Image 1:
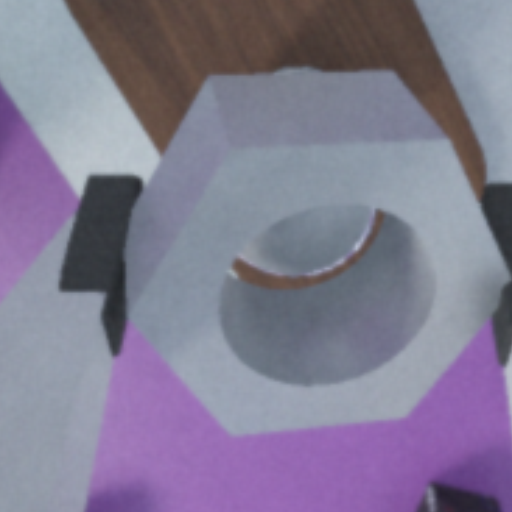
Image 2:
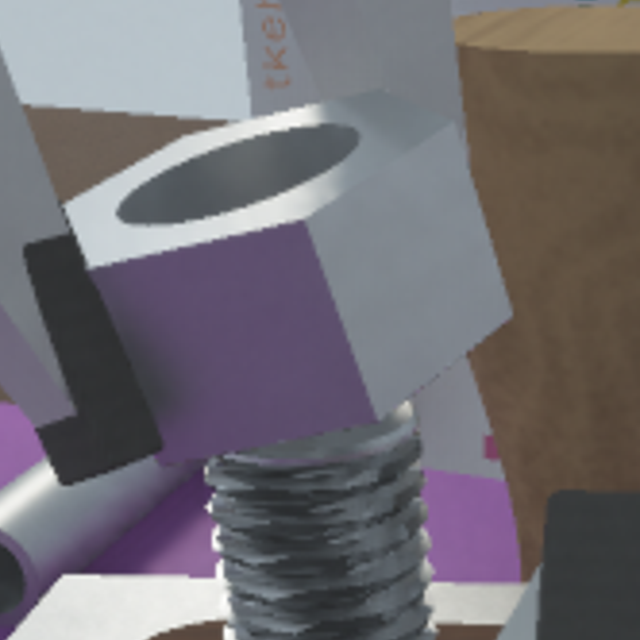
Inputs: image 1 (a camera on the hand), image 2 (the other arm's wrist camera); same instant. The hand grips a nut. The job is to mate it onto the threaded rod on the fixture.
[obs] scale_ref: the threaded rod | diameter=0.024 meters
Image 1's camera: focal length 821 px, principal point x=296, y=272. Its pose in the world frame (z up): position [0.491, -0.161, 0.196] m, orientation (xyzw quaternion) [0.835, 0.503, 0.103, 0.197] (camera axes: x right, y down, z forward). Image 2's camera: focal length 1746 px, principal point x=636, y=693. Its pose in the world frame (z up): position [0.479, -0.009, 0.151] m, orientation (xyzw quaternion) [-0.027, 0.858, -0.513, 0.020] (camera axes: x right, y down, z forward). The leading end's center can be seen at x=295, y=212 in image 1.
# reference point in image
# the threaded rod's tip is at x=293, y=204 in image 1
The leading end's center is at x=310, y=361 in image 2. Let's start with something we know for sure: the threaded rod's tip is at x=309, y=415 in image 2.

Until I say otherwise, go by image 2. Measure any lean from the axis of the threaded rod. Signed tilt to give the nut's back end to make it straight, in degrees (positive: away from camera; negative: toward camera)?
+3.6°
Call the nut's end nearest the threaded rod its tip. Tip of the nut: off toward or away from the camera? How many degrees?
Away, 3.6°
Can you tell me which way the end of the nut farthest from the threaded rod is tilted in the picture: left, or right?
Left
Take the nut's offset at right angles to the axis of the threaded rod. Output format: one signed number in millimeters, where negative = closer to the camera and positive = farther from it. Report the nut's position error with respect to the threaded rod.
-1.1
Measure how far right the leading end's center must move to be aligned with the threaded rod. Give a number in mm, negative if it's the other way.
-0.6
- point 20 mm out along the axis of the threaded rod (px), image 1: x=288, y=265
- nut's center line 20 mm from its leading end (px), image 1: x=329, y=299
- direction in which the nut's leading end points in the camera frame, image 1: [-0.19, -0.55, 0.81]
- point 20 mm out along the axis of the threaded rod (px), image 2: x=291, y=225
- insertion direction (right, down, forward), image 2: [0.01, 0.88, 0.47]
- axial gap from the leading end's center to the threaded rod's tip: 6.2 mm
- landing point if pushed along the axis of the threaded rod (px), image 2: x=315, y=418
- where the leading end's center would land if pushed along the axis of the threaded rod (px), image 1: x=296, y=196
